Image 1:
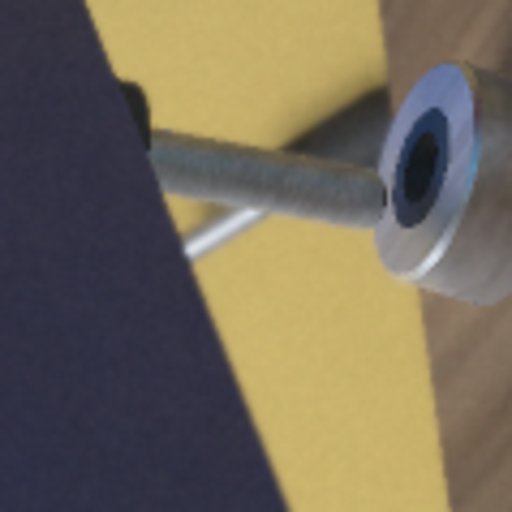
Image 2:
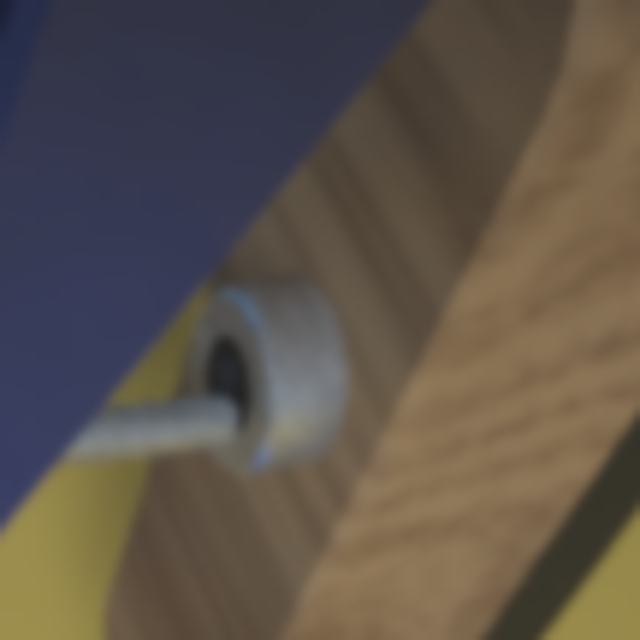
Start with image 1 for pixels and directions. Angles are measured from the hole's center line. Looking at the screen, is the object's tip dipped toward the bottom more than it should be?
No
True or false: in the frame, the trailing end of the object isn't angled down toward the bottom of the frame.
False
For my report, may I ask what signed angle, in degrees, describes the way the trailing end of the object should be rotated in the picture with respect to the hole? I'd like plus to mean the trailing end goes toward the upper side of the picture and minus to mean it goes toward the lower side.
+5°
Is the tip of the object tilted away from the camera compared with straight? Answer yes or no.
yes
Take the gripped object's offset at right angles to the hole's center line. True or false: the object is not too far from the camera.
False
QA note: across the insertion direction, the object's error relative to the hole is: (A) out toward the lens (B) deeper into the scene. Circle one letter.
B
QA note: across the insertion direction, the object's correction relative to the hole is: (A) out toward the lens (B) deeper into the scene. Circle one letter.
A
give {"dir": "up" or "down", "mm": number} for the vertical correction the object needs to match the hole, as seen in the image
{"dir": "up", "mm": 3}
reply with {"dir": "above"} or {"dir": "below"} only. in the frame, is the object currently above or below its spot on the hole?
{"dir": "below"}
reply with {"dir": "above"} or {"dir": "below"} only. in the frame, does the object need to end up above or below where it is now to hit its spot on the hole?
{"dir": "above"}
